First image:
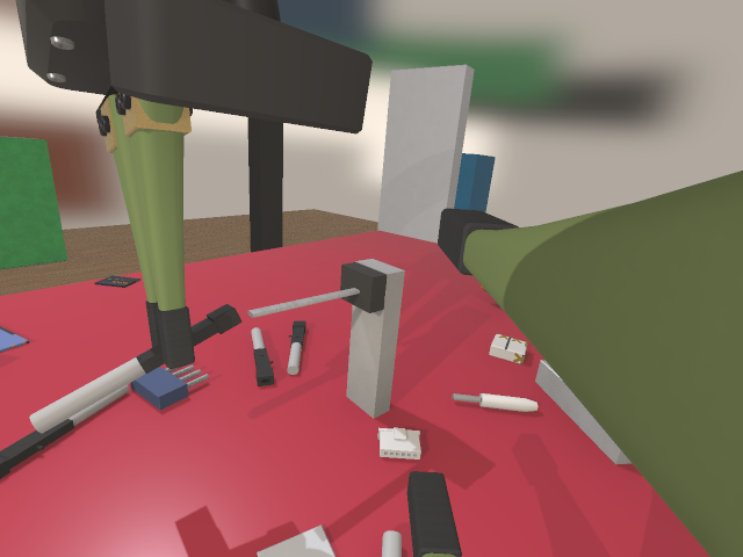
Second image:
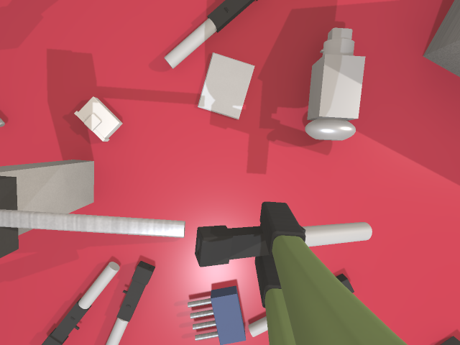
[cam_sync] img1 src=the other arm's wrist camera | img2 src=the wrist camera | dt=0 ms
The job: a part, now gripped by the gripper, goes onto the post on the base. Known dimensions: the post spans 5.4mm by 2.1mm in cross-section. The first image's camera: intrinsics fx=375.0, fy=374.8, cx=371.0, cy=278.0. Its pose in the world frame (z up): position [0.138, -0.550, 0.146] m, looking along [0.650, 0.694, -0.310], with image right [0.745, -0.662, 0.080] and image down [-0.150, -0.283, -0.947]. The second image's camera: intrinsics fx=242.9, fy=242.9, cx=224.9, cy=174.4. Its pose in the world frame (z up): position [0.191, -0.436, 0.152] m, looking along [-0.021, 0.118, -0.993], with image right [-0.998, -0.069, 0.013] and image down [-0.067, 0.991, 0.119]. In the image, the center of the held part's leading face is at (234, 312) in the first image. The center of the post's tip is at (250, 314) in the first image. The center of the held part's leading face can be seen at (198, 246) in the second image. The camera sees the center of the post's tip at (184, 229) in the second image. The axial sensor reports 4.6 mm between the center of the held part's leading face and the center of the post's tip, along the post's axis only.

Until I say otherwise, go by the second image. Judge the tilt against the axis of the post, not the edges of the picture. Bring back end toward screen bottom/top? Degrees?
Toward screen bottom, 8°
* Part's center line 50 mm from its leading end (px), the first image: (108, 383)
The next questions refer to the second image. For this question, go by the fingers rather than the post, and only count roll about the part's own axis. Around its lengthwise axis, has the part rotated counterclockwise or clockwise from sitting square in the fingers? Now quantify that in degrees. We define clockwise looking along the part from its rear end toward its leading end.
Counterclockwise, 1 degree
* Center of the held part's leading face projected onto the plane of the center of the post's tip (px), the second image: (183, 245)
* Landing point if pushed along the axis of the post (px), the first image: (245, 310)
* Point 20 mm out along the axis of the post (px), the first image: (201, 325)
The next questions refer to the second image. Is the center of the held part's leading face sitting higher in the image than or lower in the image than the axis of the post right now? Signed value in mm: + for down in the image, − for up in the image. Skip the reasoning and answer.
5.0
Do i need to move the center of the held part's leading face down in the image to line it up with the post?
No
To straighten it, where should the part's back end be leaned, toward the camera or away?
It should be leaned toward the camera.
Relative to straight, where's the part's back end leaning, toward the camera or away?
It's leaning away from the camera.
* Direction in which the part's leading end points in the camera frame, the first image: [0.72, -0.47, 0.51]
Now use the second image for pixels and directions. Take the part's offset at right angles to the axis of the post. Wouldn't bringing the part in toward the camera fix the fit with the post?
Yes
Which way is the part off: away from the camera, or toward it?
away
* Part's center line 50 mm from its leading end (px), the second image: (323, 234)
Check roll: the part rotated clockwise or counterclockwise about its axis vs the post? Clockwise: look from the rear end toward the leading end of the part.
Counterclockwise
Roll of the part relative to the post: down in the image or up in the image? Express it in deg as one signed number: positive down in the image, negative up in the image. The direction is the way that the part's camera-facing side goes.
10
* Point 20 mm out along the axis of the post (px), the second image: (248, 233)
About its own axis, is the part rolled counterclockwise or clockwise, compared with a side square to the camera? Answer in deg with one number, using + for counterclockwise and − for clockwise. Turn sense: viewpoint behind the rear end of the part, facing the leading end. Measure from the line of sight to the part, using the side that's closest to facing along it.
34
